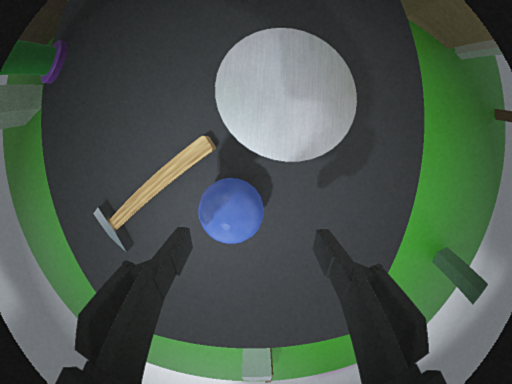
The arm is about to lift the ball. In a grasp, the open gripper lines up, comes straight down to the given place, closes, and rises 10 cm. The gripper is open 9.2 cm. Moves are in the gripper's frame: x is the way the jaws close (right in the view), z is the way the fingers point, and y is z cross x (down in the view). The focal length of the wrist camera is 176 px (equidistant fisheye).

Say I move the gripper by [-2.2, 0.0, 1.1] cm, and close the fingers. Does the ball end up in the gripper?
No

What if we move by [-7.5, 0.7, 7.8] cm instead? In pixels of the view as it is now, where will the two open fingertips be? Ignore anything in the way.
[157, 204] and [228, 206]
